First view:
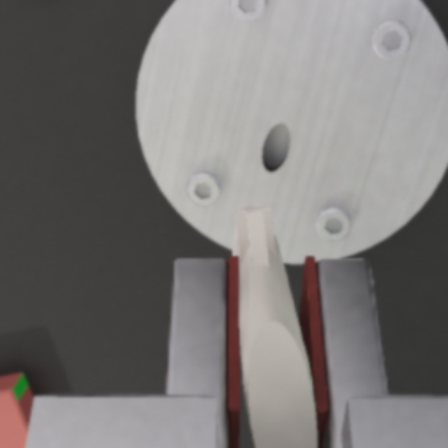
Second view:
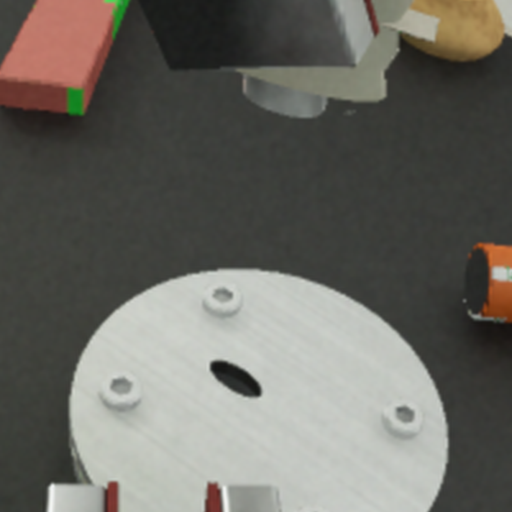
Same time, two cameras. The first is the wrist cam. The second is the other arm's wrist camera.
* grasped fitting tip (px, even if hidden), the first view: (257, 271)
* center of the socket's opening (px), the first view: (276, 148)
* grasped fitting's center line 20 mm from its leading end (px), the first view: (269, 338)
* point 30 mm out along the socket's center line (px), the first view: (260, 202)
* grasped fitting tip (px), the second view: (283, 100)
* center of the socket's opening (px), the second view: (235, 378)
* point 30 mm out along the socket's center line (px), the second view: (264, 242)
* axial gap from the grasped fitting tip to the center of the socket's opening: 55 mm
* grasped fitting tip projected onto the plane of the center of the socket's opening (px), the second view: (227, 386)
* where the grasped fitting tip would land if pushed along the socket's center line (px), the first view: (286, 151)

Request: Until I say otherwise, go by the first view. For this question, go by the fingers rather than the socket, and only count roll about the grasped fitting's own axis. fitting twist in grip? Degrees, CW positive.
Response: -7°

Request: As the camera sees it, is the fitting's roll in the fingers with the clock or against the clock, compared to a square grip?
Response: against the clock

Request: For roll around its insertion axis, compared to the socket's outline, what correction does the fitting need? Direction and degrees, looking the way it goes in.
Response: Clockwise 21°

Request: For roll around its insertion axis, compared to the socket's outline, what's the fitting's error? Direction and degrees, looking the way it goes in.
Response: Counterclockwise 21°

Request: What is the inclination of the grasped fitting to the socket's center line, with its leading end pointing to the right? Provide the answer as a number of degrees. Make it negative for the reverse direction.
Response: -9

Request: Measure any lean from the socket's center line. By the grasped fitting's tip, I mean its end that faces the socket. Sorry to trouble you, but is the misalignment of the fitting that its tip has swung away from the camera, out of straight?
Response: Yes

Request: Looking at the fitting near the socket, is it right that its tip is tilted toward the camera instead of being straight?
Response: No

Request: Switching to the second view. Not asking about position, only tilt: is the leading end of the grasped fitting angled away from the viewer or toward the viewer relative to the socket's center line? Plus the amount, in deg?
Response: 10° away

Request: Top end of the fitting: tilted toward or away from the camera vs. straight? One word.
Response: toward
